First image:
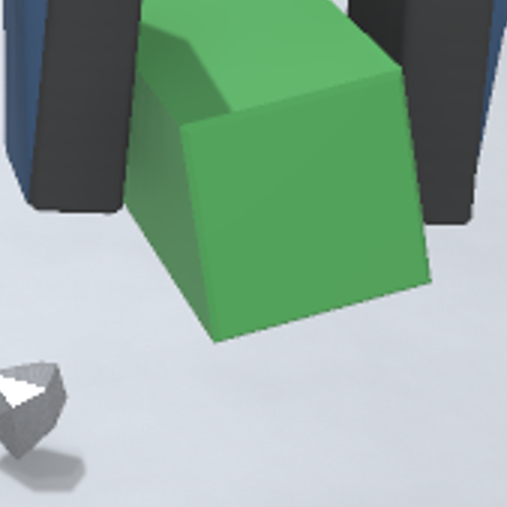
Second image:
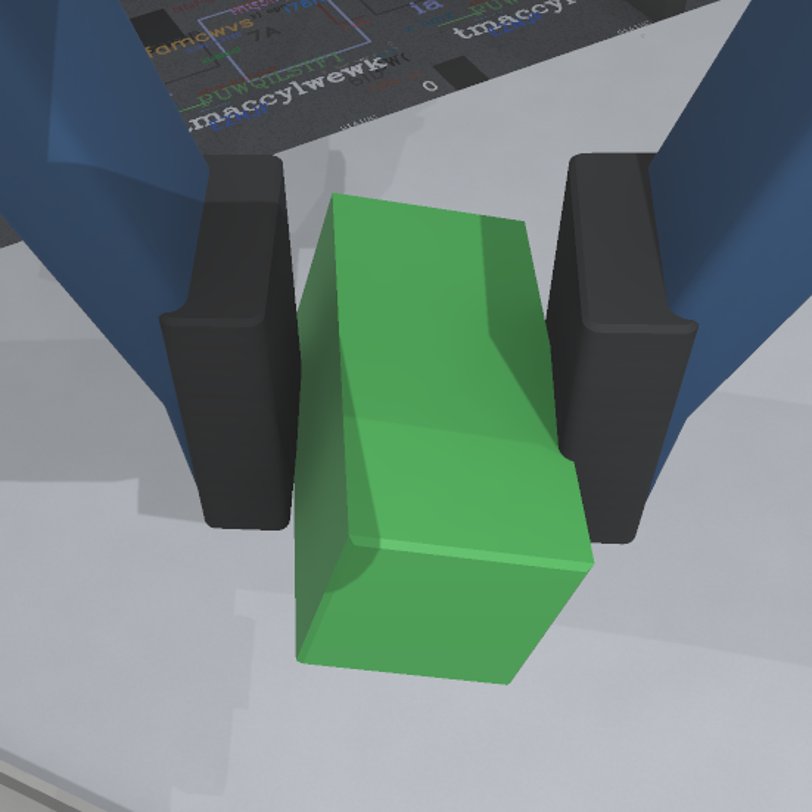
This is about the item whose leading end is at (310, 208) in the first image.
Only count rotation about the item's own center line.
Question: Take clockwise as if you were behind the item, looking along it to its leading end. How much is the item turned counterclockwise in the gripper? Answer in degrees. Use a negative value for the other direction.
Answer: -15
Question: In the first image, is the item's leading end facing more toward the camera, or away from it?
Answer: toward
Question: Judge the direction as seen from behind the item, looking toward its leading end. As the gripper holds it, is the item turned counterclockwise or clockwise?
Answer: clockwise
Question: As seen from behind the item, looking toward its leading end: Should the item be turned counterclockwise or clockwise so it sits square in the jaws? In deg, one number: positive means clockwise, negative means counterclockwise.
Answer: -15
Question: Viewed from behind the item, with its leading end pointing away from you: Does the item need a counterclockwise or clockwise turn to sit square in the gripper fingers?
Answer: counterclockwise
